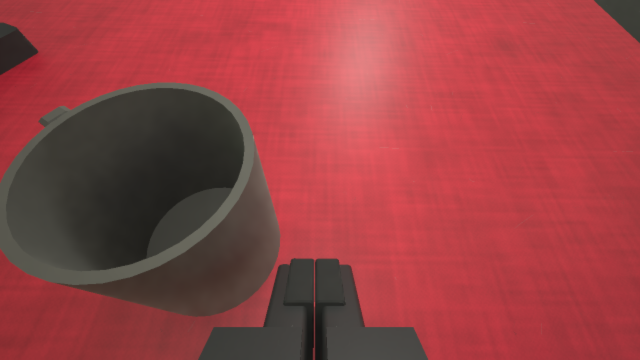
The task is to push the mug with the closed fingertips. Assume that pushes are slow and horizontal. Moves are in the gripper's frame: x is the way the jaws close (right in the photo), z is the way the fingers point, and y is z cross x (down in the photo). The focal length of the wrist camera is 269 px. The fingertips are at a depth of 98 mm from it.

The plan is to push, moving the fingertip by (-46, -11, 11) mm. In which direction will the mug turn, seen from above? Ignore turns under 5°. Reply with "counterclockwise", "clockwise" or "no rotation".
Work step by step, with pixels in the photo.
The push goes from (314, 290) to (198, 248).
In the photo, it goes mostly left.
The center of mass is at (182, 213). Projected to the push's height, it's at (163, 193).
The push's line passes below the center of mass.
Pushing left, below the center of mass, turns it clockwise.
Answer: clockwise
